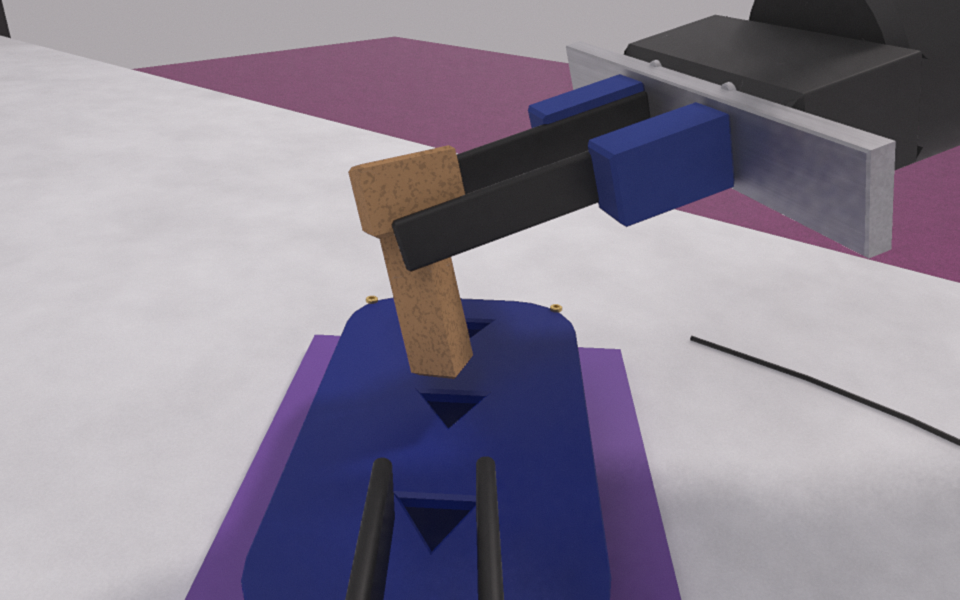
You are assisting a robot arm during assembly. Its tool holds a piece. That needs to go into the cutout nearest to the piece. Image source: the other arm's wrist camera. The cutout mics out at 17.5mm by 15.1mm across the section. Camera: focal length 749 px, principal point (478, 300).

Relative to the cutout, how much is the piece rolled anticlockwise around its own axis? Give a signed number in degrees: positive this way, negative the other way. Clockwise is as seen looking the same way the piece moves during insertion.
20

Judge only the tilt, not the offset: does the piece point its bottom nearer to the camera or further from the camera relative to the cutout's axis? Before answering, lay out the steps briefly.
If it were straight, the piece would be seen about 58° from end-on
It's seen about 74° from end-on
Its rear end leans 74 - 58 = 16° further from the camera, so its bottom points nearer to the camera
Answer: Nearer

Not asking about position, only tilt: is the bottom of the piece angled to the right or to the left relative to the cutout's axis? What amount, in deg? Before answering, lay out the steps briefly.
Bottom at (447, 371)
50 mm back along its center line: (402, 175)
If it were straight, that would be at (449, 180)
The difference has a component of 49.5 px to the left
At about 4.34 px/mm, that's 49.5 / 4.34 = 11.4 mm
Its rear end leans asin(11.4 / 50) = 13° that way, so its bottom points to the right
Answer: Right, 13°

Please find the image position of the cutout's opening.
(451, 402)

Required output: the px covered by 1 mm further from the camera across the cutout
2.2

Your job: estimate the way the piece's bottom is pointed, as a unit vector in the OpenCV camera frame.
[0.21, 0.96, 0.20]

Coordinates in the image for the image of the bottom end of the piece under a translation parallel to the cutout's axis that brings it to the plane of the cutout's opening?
(447, 402)

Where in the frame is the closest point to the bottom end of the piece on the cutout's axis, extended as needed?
(452, 371)
